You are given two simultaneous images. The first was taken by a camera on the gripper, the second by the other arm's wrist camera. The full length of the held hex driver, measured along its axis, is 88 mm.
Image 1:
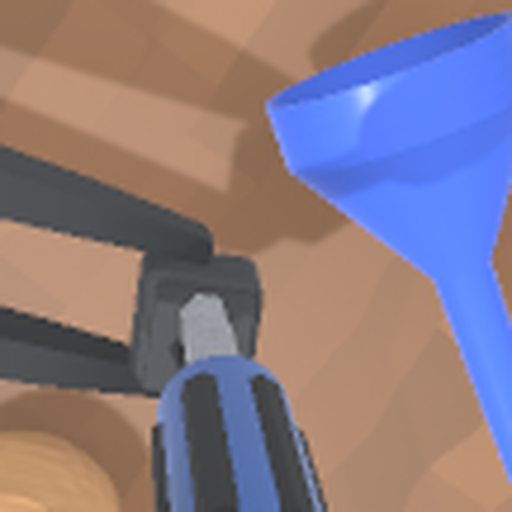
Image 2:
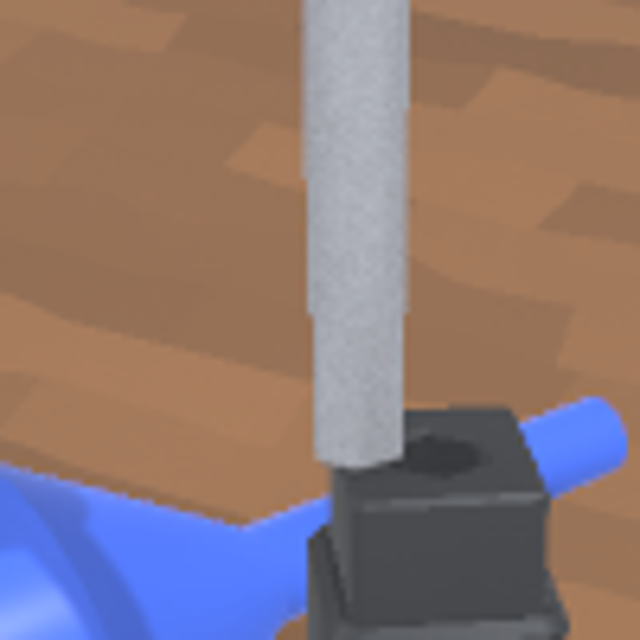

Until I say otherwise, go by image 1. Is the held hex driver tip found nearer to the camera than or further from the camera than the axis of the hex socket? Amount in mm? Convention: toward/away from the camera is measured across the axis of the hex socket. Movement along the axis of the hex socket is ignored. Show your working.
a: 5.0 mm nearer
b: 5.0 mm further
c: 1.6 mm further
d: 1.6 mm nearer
Image 1: tip at [204, 315], hex socket at [198, 352]
Image 2: tip at [357, 453], hex socket at [436, 451]
Let g be the gap along the axis, d the offset away from image 1's camera, and s the offset to the right in image 1
s ≈ 1.2 mm
In image 1 it looks -4.7 mm out along the axis: 0.3 g + 0.95 d - 0.01 s = -4.7
In image 2 it looks -0.2 mm out along the axis: 0.9 g + 0.17 d + 0.41 s = -0.2
Solving: g = 0.2 mm, d = -5.0 mm
Answer: a

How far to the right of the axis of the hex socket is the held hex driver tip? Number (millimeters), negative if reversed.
1.2
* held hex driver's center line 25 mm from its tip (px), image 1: [215, 375]
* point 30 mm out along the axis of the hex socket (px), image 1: [204, 429]
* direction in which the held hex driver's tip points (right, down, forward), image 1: [-0.03, -0.29, 0.96]
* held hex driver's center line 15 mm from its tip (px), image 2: [356, 235]
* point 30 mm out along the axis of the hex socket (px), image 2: [442, 4]
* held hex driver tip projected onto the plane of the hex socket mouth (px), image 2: [357, 456]
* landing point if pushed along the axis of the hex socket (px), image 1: [204, 314]
